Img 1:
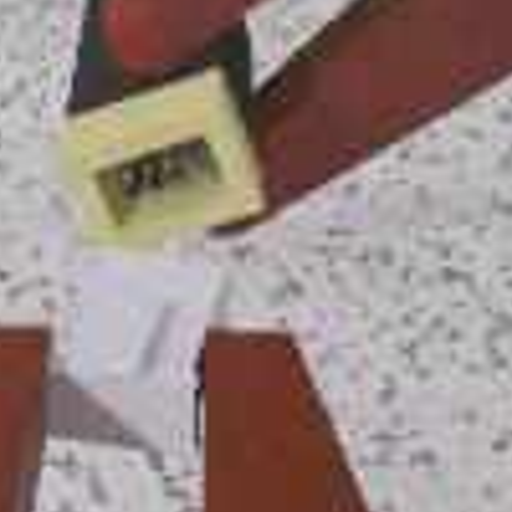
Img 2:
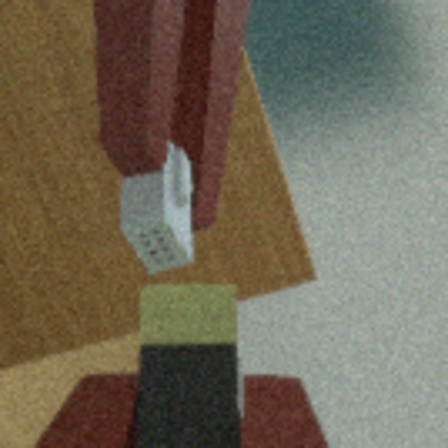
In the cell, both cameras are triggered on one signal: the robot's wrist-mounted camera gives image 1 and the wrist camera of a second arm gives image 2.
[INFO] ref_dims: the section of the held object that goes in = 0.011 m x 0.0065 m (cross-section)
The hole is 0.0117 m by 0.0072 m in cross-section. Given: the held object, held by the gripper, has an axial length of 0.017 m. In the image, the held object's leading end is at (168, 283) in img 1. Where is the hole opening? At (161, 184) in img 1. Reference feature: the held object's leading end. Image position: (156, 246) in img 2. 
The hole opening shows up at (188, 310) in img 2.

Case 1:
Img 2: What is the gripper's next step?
Swing the held object's back end 14° to the near side, pivoting on its leading end. Roll it 21° counterclockwise, as seen from its back end. Shift the held object 4.5 mm right and 0.8 mm to the near side. Then slide it straight in.
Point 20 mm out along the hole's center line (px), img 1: (155, 301)
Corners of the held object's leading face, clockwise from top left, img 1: (109, 245), (228, 262), (227, 320), (111, 303)
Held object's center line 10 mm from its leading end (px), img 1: (140, 356)
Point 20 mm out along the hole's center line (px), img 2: (188, 183)
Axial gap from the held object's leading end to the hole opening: 10.1 mm
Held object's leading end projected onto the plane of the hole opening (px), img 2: (155, 313)
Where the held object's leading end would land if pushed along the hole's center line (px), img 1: (170, 225)
